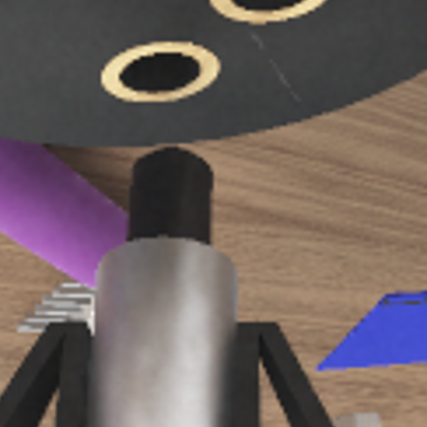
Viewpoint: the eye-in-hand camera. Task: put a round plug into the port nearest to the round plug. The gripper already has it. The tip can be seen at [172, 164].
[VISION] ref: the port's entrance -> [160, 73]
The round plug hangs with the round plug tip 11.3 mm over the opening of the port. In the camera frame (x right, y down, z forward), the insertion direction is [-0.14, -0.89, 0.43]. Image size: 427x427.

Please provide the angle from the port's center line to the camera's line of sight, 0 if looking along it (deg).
61°
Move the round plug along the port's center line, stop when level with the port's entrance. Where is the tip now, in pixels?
[161, 72]
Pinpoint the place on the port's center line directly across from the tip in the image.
[172, 164]
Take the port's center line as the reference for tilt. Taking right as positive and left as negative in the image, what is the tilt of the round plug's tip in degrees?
8°
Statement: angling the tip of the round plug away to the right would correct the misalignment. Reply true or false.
false
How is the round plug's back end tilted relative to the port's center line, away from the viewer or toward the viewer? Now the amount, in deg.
Toward, 12°
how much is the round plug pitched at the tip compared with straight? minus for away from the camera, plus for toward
-12°
